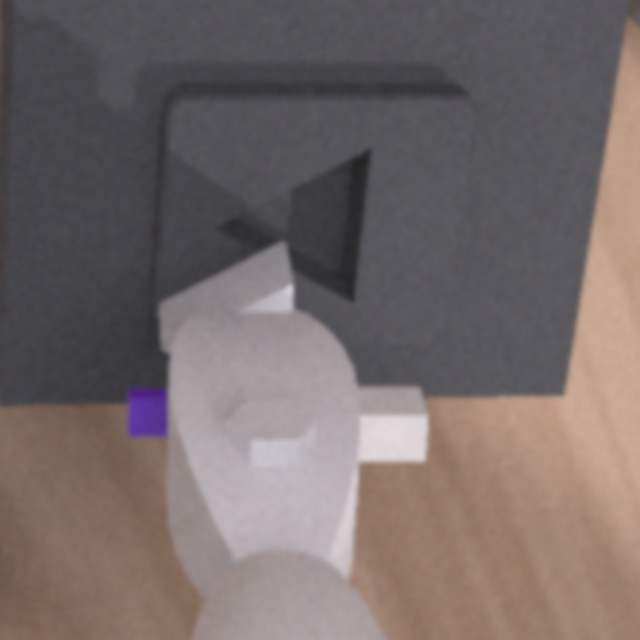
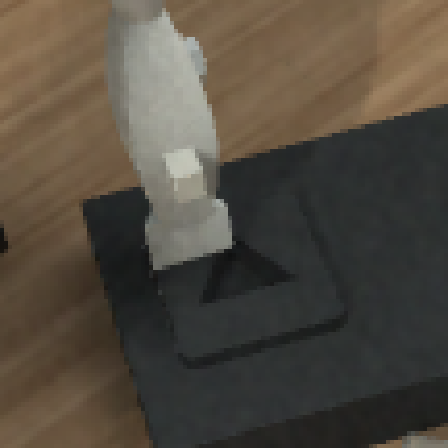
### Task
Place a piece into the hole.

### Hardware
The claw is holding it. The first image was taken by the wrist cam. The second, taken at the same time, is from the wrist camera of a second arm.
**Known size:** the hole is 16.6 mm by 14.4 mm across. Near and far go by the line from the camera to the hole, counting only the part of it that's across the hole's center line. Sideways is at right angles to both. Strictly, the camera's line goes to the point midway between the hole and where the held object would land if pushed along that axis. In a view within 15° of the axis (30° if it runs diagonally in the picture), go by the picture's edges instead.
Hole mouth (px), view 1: (313, 227)
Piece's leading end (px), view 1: (241, 301)
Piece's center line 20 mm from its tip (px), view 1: (256, 413)
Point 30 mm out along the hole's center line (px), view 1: (390, 393)
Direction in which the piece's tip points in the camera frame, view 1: [0.00, -0.41, 0.91]
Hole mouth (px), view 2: (240, 271)
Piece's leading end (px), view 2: (187, 245)
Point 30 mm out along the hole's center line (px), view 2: (218, 130)
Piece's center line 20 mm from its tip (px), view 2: (167, 145)
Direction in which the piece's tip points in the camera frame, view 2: [0.12, 0.69, 0.71]
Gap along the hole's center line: 2 mm
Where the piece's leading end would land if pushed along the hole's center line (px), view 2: (189, 253)
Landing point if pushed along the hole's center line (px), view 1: (237, 292)
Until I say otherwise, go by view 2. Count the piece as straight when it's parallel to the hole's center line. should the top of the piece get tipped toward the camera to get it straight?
yes
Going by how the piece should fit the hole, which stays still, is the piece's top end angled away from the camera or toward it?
The top end is angled 6 degrees away from the camera.
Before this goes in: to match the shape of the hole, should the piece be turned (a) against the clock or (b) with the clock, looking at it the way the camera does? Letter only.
b
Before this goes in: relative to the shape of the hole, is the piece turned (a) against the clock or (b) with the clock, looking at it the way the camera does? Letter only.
a
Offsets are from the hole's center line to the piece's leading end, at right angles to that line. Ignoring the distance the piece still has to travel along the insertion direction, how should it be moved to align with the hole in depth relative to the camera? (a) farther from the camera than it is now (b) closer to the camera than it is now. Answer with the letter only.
b
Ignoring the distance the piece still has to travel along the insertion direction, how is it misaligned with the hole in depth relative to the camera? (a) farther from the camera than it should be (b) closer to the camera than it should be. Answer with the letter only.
a
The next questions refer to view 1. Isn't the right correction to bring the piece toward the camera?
Yes
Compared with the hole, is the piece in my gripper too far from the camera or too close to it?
It's too far from the camera.
